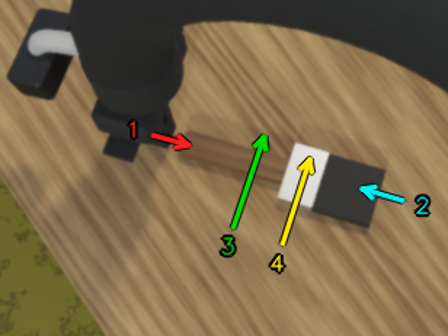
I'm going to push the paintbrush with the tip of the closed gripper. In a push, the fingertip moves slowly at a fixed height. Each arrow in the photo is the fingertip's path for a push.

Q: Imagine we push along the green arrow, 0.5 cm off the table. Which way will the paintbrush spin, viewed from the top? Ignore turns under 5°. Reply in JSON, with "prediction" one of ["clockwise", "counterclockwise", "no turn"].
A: {"prediction": "clockwise"}
